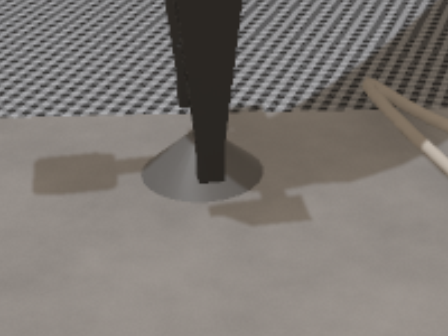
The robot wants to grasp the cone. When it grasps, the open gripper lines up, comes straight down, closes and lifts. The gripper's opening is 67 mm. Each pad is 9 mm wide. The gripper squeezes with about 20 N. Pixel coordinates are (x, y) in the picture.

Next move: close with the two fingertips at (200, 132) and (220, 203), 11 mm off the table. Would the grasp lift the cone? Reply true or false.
false
